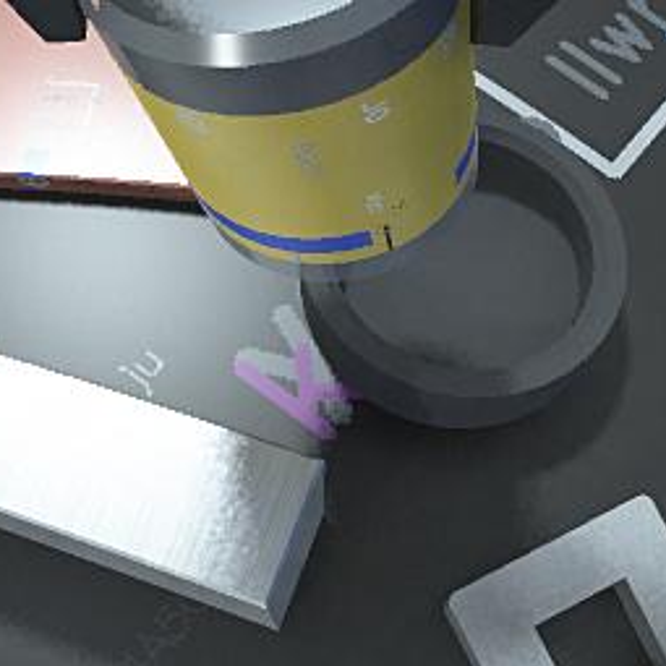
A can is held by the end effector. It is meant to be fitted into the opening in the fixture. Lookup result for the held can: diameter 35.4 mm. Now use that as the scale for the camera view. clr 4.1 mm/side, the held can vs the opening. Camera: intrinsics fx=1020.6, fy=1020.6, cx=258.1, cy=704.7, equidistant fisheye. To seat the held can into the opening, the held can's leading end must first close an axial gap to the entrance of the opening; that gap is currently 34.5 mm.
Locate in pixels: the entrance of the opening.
(465, 241)
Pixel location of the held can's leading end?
(338, 166)
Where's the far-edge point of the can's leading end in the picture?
(357, 70)
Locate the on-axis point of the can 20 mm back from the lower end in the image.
(312, 79)
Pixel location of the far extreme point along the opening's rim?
(481, 133)
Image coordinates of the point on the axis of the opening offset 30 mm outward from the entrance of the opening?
(494, 148)
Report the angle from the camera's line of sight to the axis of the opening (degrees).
27
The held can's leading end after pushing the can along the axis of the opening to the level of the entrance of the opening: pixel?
(335, 273)
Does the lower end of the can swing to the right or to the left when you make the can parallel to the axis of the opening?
Left
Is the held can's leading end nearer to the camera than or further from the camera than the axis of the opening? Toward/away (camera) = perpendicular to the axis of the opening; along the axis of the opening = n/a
Nearer
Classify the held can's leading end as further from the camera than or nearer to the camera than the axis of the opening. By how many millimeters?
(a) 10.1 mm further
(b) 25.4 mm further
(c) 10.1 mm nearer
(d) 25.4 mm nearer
c
